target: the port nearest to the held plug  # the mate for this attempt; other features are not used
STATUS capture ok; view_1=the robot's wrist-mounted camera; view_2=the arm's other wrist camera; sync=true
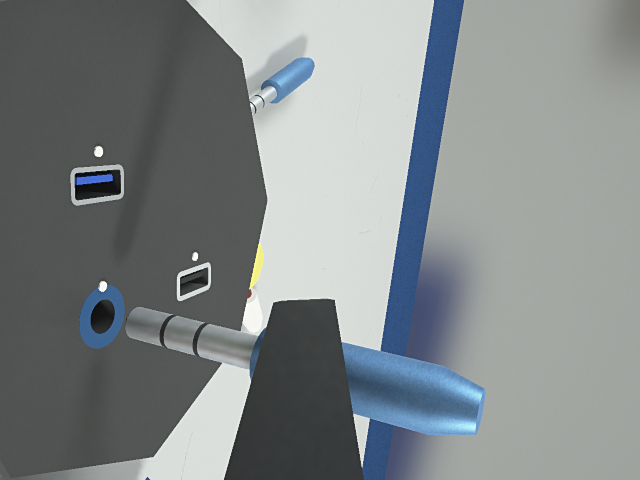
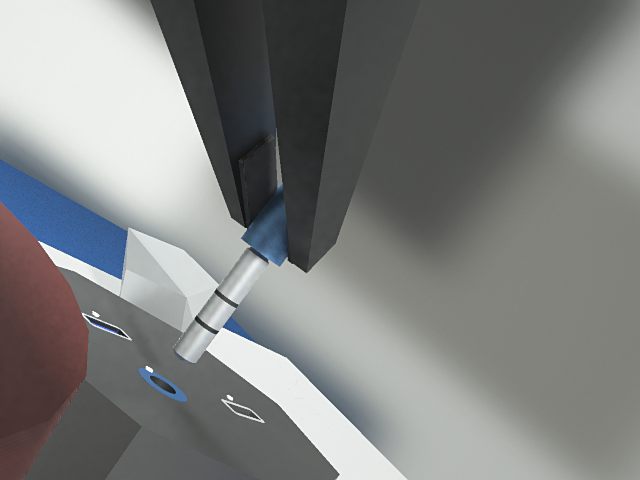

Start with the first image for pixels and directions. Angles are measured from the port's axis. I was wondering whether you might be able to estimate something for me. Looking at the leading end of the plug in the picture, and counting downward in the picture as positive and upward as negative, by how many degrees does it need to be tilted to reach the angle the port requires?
+3°

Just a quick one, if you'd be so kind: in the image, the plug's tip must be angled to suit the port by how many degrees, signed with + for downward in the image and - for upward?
+3°

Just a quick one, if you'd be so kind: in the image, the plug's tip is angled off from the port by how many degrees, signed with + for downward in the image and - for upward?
-3°
